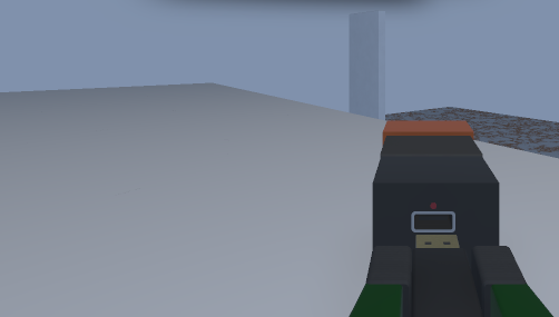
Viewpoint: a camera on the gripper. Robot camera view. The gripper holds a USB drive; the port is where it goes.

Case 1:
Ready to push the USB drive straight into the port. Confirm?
Yes. It's lined up and straight, so push it straight in.
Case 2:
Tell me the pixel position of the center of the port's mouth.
(433,221)
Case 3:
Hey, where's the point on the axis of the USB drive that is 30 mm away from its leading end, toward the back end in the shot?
(443,304)
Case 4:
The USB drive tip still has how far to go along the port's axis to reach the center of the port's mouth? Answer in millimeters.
14.3 mm
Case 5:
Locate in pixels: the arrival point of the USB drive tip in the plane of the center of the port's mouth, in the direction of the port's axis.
(434,222)
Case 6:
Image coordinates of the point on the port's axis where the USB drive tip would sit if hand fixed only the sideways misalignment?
(435,241)
